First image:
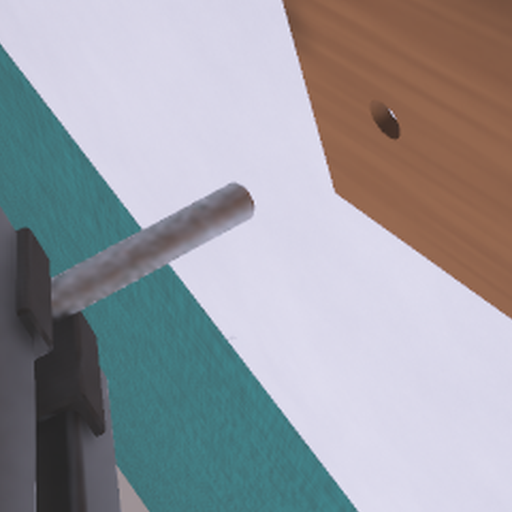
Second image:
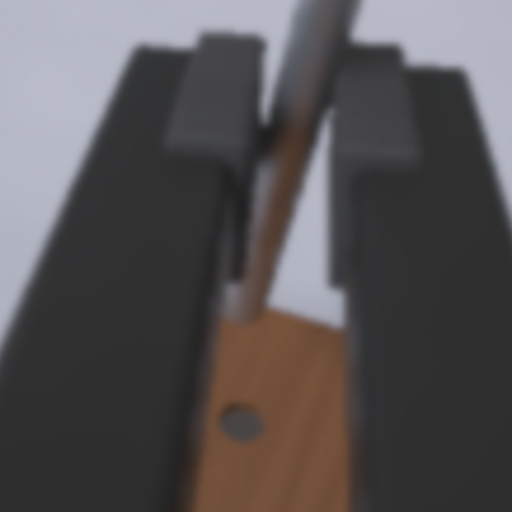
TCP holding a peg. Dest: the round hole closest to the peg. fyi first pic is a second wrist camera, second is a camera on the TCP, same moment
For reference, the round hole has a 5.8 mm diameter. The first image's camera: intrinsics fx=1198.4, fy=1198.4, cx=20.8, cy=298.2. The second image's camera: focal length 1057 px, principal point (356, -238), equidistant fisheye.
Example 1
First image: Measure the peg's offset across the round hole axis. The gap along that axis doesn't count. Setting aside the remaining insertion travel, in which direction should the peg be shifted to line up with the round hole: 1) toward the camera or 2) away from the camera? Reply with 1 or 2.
1
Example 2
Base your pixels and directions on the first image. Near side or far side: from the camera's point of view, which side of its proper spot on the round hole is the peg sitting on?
Far side
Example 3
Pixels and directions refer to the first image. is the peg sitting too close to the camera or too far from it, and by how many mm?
too far from the camera, 4.9 mm
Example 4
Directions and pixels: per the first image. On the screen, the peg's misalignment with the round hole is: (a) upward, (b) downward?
(a) upward
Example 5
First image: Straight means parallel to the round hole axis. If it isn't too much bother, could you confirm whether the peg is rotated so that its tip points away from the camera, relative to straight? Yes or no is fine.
Yes
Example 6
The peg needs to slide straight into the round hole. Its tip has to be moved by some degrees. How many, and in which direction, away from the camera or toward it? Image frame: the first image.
4 degrees, toward the camera.
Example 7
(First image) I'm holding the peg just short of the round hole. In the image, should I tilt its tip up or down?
Up
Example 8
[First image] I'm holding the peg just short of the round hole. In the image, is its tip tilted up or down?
Down
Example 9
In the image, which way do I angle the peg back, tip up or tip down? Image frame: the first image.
Tip up
